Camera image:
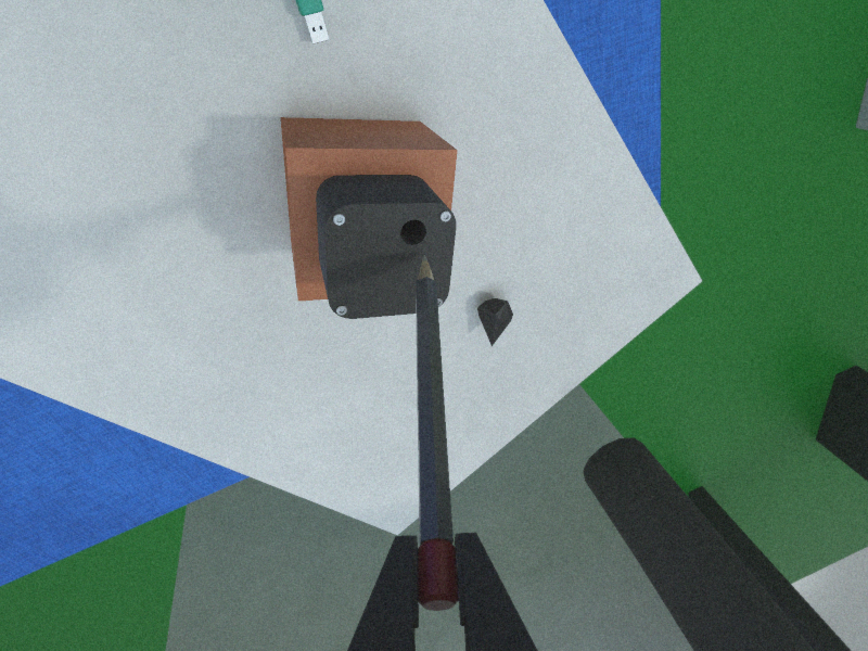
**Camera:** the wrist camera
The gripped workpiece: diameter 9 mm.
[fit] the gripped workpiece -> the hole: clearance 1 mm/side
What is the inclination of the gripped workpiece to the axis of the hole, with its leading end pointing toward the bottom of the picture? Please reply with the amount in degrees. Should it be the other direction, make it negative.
-10

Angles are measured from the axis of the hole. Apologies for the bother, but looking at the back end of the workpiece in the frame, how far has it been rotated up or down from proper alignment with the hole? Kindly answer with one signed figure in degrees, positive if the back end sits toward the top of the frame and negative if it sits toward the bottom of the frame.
-10°

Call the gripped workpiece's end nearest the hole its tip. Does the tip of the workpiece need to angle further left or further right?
Further left

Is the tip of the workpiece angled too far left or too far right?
Too far right

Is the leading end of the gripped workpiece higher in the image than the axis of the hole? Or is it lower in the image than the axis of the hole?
lower
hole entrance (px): (413, 232)
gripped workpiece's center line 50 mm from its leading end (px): (428, 341)
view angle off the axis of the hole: 27°
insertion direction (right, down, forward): [-0.28, -0.53, 0.80]
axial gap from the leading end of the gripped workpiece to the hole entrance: 3.3 mm
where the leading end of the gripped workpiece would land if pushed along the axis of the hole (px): (422, 252)
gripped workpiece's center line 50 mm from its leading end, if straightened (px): (464, 318)
